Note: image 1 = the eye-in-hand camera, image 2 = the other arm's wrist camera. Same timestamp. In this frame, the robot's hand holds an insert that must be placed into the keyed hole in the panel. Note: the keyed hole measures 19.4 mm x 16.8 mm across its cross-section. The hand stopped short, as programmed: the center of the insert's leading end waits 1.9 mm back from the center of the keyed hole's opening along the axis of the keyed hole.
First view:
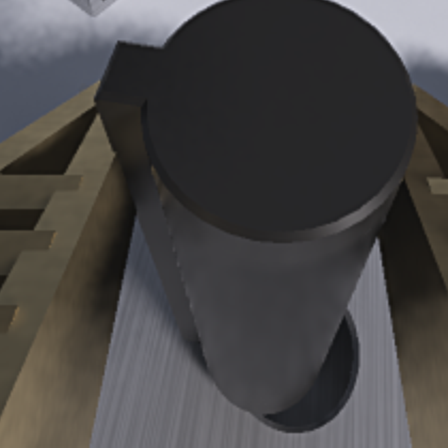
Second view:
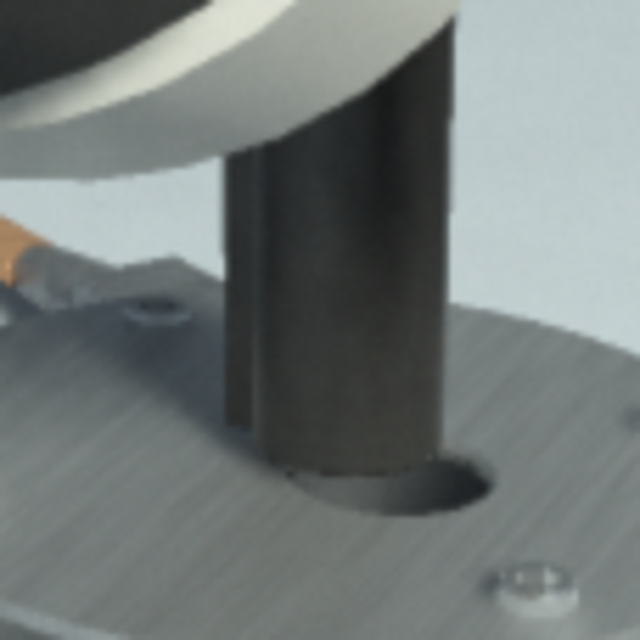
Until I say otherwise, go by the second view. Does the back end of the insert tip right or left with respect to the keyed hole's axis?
Left
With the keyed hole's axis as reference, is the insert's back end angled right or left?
Left
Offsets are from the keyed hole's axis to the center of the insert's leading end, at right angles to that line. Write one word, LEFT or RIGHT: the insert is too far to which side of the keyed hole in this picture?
LEFT
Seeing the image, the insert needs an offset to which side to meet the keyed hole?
The right
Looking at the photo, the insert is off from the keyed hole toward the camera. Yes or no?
No
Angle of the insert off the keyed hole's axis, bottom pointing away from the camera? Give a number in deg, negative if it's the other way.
0
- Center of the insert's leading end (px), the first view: (264, 337)
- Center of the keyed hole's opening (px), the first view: (293, 345)
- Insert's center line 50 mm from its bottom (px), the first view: (273, 186)
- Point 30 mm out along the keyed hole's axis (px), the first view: (315, 279)
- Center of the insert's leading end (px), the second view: (348, 441)
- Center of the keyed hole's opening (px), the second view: (391, 471)
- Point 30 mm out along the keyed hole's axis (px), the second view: (409, 135)
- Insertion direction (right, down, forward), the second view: [-0.12, 0.89, 0.45]
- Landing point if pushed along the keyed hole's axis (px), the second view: (347, 462)
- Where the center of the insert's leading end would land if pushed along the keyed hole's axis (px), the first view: (263, 340)
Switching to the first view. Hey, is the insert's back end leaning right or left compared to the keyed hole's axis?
Left
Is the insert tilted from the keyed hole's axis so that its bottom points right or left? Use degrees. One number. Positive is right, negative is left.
2
